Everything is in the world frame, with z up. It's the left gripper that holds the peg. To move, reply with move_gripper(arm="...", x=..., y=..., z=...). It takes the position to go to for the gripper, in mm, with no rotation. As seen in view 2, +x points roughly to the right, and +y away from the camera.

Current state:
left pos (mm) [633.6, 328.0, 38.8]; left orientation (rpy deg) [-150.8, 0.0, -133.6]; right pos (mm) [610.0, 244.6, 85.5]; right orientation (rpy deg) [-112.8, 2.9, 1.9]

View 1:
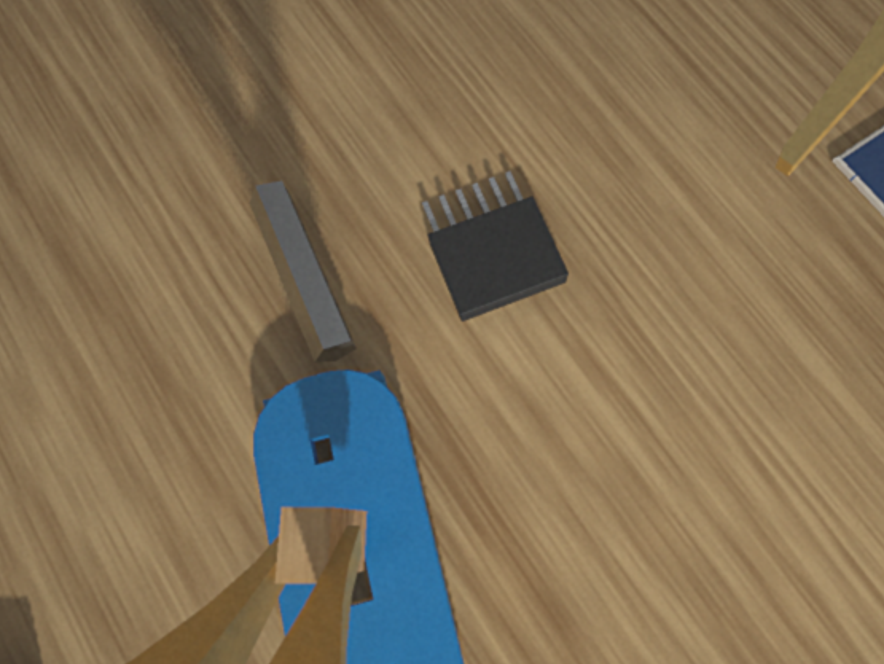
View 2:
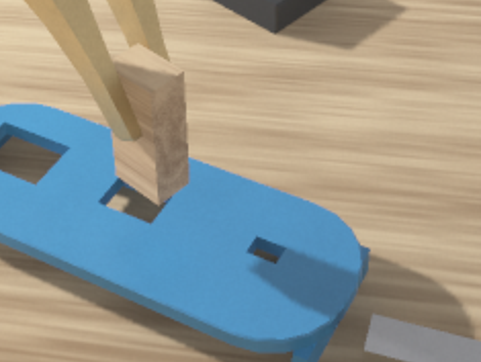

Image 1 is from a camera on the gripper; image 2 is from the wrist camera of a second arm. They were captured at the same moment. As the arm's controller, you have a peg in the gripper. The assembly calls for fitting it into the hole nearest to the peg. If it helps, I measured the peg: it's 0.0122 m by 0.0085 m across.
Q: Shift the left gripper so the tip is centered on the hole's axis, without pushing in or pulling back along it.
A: move_gripper(arm="left", x=629.0, y=335.3, z=38.8)
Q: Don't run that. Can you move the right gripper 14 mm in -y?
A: move_gripper(arm="right", x=610.0, y=230.6, z=85.5)
